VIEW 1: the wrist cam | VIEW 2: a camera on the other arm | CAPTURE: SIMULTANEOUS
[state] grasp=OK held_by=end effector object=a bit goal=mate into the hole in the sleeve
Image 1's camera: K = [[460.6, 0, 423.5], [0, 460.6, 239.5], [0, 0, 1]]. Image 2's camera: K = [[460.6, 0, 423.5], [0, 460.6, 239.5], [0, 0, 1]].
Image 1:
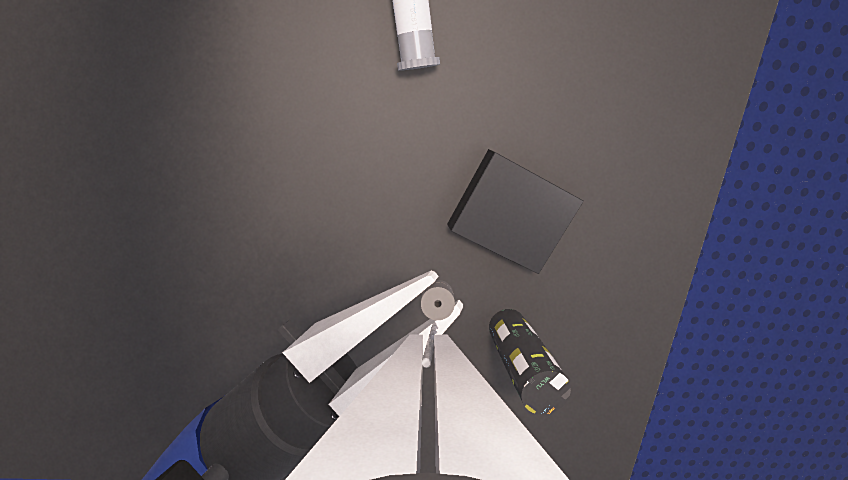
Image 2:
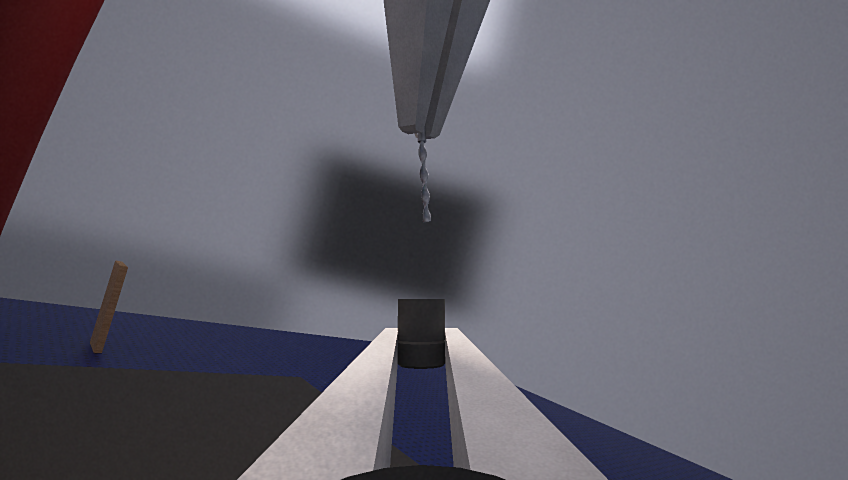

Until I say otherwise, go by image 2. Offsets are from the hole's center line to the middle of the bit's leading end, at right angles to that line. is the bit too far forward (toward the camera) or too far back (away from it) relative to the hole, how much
too far forward, 3 mm
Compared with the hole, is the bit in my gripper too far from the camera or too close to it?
It's too close to the camera.
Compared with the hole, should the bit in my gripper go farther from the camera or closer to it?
It should go farther from the camera.
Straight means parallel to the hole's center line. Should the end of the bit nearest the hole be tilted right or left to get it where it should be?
left
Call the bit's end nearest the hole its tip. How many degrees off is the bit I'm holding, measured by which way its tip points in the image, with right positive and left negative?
3°
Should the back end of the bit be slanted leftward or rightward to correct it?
It should be slanted rightward.
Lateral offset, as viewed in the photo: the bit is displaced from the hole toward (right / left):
Right
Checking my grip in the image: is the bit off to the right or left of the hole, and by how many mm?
Right, 2 mm
